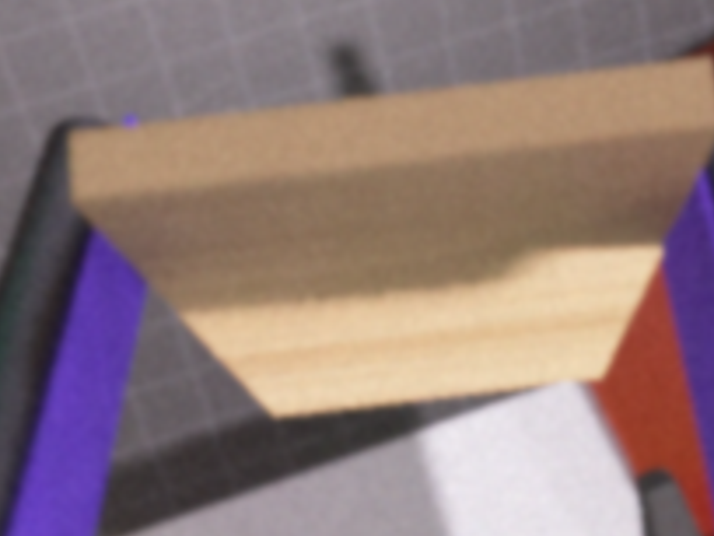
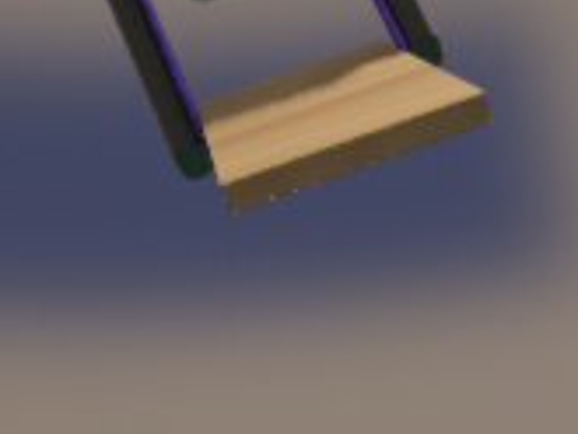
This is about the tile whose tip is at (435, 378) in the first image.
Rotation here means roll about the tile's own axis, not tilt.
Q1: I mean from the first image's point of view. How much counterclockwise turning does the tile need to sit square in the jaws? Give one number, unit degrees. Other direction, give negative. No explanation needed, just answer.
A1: -6

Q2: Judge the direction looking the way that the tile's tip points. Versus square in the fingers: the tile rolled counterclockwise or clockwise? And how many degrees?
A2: 6 degrees counterclockwise
